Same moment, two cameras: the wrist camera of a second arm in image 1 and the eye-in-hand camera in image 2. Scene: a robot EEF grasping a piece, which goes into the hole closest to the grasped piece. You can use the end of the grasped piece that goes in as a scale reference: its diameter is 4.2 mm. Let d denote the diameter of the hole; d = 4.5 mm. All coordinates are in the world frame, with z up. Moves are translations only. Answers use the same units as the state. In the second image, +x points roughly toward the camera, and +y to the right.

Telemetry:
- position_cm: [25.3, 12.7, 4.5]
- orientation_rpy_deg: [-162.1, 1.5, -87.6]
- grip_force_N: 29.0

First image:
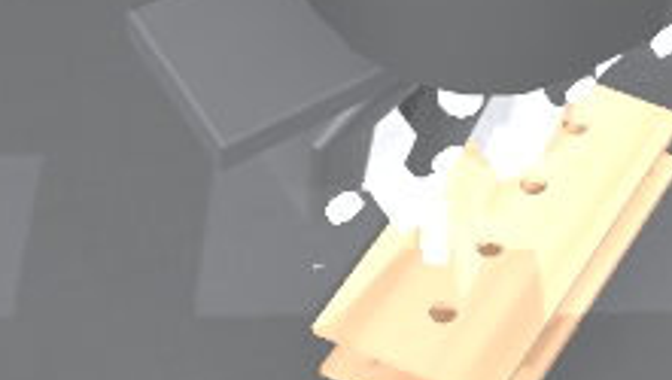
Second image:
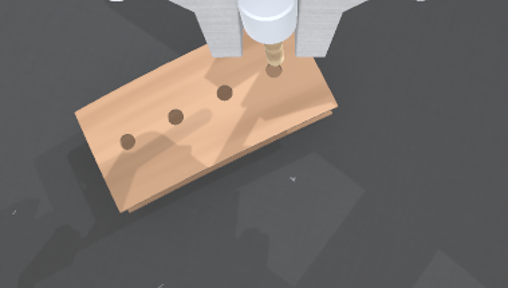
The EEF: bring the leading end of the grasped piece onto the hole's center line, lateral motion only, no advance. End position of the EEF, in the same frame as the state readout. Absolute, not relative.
[25.2, 12.7, 4.5]
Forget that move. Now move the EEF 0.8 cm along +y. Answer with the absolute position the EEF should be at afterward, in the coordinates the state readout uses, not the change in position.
[25.3, 13.5, 4.5]
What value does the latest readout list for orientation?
[-162.1, 1.5, -87.6]
